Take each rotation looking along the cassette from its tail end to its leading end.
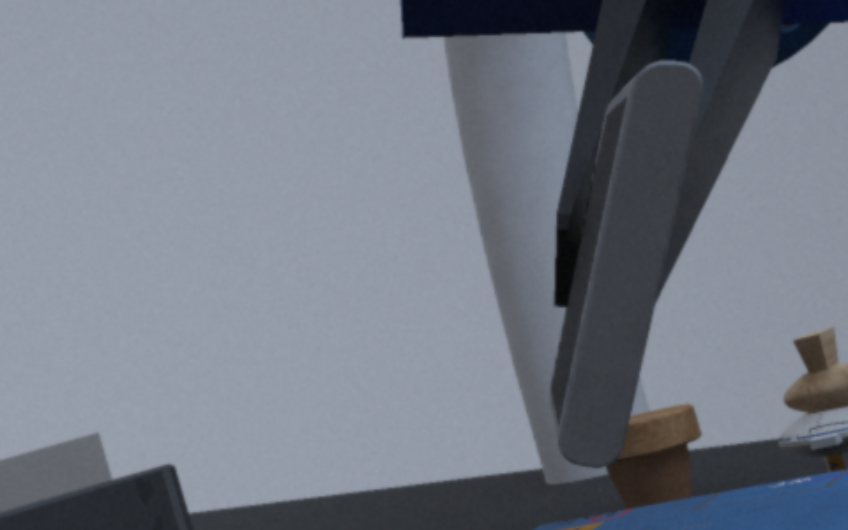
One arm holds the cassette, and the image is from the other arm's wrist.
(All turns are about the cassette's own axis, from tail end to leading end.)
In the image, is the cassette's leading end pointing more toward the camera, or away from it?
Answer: toward
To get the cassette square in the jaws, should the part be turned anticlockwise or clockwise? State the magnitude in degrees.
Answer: clockwise, 4 degrees
